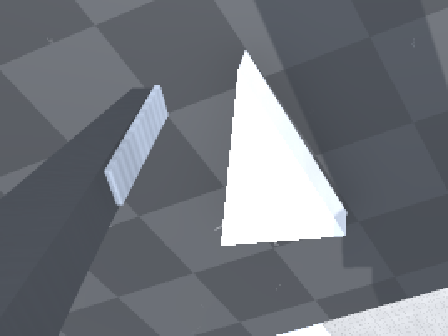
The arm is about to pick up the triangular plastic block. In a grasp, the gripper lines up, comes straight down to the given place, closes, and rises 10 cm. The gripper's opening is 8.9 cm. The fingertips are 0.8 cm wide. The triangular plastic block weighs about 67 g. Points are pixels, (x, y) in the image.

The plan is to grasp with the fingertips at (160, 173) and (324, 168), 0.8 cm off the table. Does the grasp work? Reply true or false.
true
